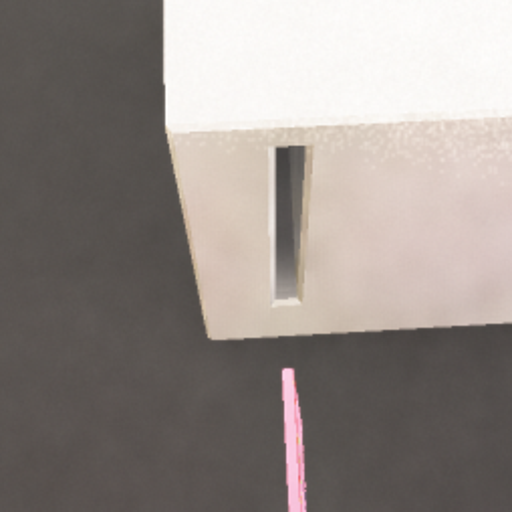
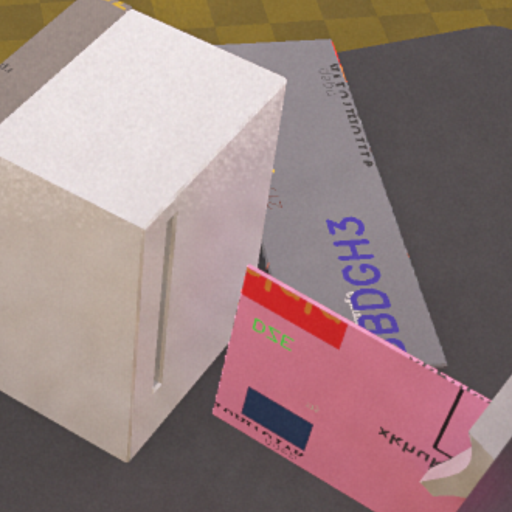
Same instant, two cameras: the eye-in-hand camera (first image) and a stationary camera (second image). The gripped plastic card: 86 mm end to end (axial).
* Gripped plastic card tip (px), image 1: (293, 401)
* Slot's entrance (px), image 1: (288, 240)
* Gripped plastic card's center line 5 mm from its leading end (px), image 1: (296, 453)
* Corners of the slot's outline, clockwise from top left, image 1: (275, 149), (306, 147), (297, 303), (275, 304)
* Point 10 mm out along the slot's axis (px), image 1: (293, 333)
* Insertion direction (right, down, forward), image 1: [-0.07, -0.88, 0.48]
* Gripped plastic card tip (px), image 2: (229, 343)
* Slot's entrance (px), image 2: (164, 308)
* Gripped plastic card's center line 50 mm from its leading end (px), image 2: (434, 463)
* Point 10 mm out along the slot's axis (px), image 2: (202, 329)
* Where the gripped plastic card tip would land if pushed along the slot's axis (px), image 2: (163, 309)
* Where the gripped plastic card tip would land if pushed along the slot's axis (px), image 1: (285, 239)
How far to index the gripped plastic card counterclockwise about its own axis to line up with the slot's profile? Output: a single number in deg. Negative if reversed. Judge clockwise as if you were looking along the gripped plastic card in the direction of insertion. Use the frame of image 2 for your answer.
-2
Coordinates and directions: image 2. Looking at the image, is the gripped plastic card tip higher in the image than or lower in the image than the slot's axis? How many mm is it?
Lower, 0.1 mm
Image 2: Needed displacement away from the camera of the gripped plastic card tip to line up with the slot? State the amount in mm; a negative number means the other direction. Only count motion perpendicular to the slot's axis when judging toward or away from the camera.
+0.3
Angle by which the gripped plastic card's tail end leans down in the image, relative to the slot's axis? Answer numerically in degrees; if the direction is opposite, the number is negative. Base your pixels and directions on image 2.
+3
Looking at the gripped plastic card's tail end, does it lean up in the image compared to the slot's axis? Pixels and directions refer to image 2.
No
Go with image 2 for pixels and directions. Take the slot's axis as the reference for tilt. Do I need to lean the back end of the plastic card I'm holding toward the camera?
Yes.
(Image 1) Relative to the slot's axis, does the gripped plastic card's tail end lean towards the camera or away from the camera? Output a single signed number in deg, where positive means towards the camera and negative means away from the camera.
-4
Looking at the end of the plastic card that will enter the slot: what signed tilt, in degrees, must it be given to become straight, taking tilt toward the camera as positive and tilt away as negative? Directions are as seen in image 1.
-4°
